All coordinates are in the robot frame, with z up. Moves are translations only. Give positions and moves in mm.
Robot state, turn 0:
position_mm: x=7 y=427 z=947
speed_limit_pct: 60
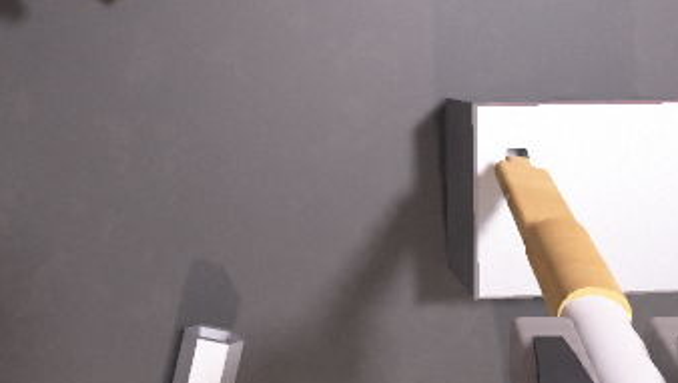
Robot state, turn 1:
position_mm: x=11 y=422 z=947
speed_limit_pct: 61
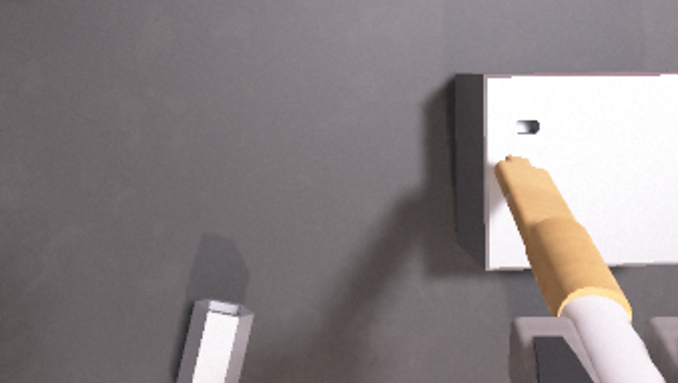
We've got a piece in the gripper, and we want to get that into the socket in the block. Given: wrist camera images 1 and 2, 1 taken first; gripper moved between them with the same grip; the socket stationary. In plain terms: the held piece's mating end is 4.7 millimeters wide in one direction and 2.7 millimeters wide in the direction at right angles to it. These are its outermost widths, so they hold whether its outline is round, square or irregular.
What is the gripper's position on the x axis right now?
11 mm
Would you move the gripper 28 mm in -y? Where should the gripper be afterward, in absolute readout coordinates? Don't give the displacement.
x=11 y=394 z=947
